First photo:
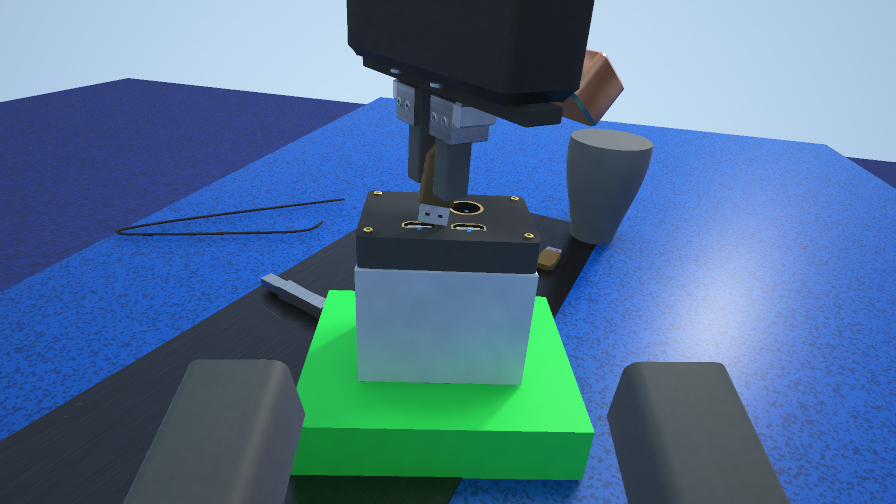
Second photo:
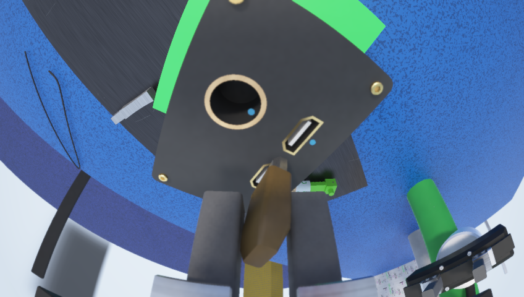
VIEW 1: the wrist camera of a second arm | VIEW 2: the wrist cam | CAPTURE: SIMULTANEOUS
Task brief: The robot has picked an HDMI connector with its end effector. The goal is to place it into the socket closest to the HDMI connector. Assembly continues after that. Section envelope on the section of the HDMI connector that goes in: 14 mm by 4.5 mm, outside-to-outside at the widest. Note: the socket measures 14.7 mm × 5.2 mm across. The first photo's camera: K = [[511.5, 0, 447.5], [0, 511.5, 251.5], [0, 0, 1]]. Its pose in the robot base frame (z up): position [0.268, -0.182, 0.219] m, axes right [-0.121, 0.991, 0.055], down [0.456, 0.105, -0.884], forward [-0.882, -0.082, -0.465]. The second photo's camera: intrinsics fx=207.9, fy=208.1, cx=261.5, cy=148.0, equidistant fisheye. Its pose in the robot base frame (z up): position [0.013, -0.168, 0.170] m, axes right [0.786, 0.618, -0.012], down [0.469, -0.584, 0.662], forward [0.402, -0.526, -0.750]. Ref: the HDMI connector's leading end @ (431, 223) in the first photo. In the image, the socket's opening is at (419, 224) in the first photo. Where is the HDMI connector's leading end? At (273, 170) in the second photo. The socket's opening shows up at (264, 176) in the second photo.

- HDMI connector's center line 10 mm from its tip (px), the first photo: (435, 202)
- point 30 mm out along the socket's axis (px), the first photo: (421, 163)
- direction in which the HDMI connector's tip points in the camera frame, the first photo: [-0.19, 0.95, 0.25]
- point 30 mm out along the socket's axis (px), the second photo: (263, 250)
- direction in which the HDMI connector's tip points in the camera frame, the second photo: [0.13, -0.46, 0.88]
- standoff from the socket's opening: 0.14 cm
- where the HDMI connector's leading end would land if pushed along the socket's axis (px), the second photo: (272, 168)
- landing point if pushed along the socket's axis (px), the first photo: (431, 225)
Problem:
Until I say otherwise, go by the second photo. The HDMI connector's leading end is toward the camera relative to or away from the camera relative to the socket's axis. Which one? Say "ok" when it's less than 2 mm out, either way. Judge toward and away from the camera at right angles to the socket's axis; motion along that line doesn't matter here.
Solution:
toward
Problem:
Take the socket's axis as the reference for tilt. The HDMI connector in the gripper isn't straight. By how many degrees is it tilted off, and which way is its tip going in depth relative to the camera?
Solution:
13.9°, tip away from the camera
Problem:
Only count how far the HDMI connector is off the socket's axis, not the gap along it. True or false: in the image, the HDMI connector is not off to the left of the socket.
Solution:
True
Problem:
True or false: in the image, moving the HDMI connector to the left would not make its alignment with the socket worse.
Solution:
True
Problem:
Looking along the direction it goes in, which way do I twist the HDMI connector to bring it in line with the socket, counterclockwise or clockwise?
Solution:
Twist it 5.3° clockwise.
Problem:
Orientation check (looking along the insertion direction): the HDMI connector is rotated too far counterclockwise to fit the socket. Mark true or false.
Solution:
True
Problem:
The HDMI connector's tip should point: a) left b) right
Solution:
a
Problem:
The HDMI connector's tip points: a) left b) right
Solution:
b
